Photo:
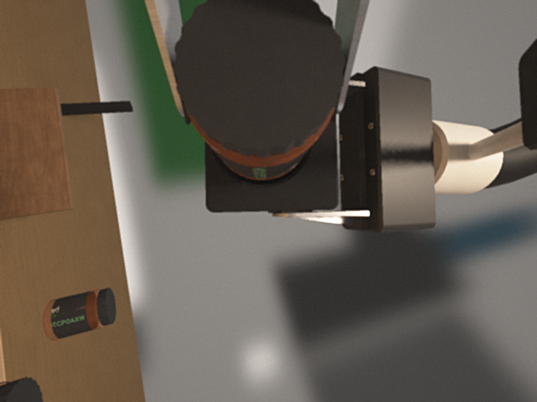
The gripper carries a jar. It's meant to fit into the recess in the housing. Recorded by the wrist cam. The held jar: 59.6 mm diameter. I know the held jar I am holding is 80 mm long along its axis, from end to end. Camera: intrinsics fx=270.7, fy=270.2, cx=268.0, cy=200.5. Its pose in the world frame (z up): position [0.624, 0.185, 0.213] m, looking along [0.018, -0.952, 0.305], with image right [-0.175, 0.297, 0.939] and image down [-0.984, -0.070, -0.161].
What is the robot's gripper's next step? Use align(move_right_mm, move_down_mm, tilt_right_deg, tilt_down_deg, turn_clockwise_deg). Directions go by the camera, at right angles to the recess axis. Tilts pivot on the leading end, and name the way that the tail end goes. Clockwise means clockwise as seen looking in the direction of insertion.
align(0.0, 0.2, 0, 0, 0)
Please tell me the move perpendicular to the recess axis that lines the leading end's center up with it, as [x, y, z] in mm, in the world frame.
[-0.2, 0.0, 0.0]
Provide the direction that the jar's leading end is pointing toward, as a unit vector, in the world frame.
[-0.01, -0.96, 0.28]
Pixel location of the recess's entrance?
[261, 136]
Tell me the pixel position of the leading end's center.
[261, 132]
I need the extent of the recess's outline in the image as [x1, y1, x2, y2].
[213, 88, 309, 184]
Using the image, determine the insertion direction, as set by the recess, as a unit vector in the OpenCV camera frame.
[-0.02, 0.02, 1.00]
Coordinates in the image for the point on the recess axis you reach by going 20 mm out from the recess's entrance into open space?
[261, 127]
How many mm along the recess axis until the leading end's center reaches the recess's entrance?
Unclear when looking along the axis: about 0 to 18 mm. A side view would settle it.
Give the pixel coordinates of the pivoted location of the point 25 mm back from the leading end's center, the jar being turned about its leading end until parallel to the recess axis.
[261, 119]
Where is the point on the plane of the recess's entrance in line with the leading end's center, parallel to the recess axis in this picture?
[261, 135]
